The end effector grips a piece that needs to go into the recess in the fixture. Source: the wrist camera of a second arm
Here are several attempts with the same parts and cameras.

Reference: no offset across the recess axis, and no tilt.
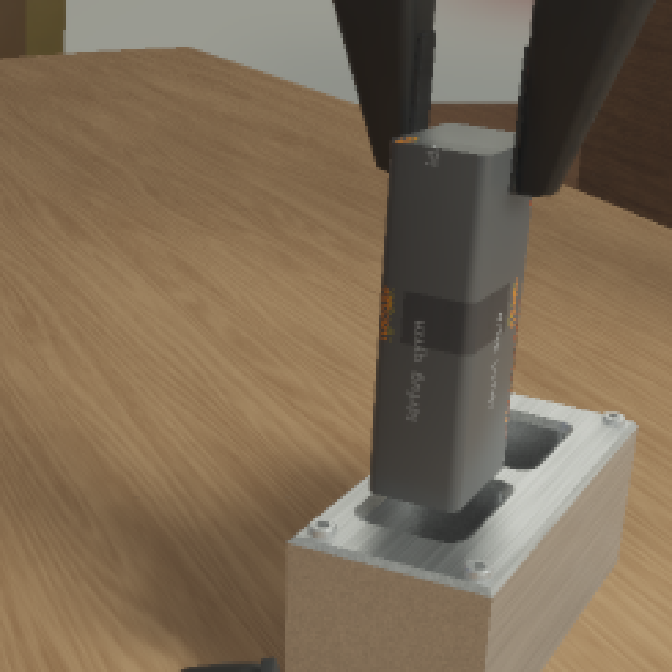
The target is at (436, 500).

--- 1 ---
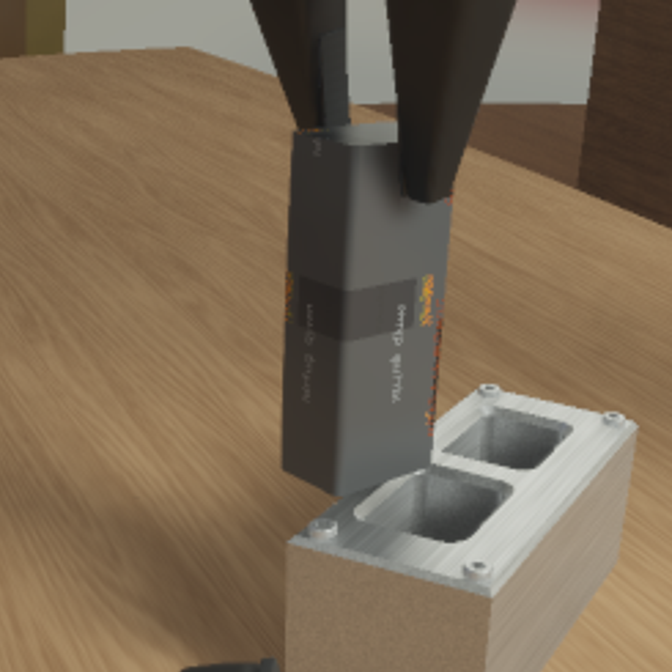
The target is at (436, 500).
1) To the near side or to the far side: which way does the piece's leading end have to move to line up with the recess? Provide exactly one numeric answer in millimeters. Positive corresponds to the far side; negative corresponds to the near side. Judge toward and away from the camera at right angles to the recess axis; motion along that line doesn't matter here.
-8

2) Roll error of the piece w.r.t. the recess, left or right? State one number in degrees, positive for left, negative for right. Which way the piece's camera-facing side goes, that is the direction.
22

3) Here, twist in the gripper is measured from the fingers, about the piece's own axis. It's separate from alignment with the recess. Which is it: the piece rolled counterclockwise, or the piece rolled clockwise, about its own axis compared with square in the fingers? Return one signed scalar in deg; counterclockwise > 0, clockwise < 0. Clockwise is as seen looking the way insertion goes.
-1

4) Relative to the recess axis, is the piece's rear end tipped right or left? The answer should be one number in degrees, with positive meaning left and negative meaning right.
0
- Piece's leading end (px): (356, 465)
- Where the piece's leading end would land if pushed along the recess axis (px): (355, 480)

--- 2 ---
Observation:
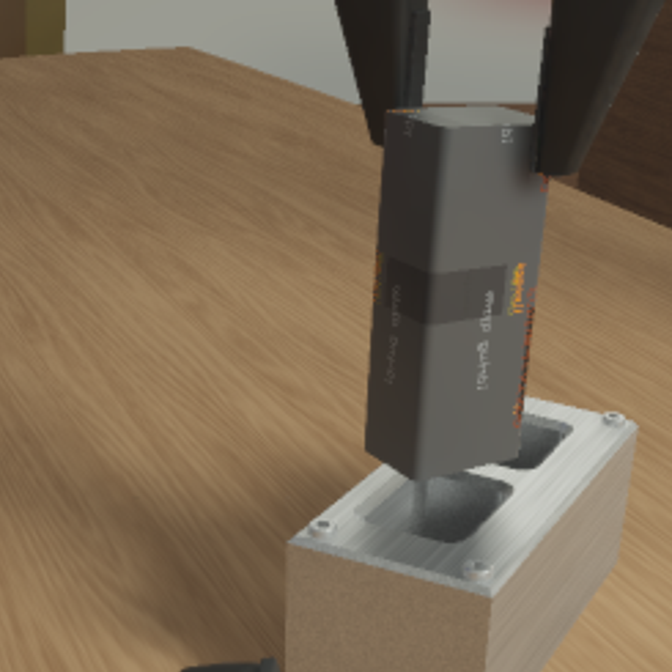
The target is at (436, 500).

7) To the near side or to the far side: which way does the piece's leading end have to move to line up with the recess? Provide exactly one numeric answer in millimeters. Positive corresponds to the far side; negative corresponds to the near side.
-6

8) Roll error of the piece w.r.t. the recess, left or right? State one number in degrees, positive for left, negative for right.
30

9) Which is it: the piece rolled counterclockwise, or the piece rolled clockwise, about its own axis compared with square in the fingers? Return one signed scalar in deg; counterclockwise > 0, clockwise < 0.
-29

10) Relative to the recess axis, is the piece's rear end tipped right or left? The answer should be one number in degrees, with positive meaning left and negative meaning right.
0
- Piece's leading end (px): (441, 451)
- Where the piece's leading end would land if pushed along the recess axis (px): (438, 489)

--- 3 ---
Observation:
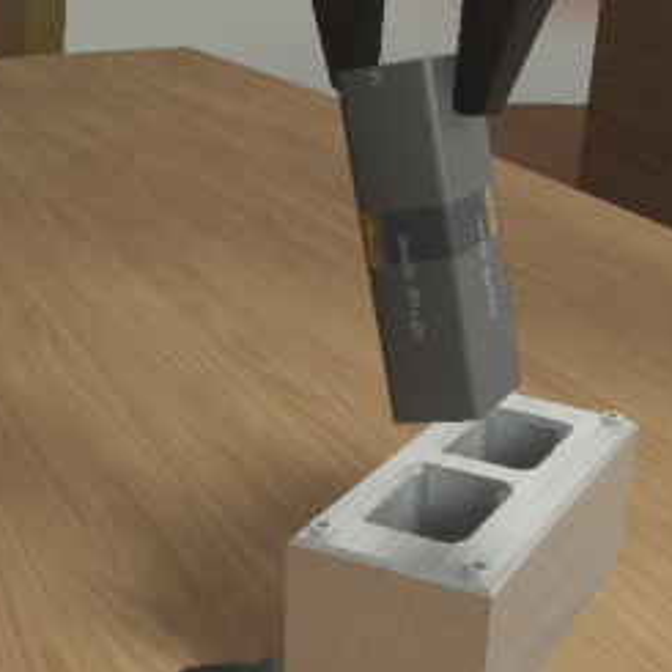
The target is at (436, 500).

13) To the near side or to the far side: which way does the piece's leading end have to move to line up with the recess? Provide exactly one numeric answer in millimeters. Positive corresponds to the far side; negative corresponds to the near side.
-8

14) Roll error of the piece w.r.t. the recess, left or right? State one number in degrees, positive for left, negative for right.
-3

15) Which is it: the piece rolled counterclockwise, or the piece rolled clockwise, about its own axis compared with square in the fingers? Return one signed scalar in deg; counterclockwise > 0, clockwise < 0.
17

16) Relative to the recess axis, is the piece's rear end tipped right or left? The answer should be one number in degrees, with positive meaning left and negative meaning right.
13
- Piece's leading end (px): (459, 401)
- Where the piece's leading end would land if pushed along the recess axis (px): (452, 486)
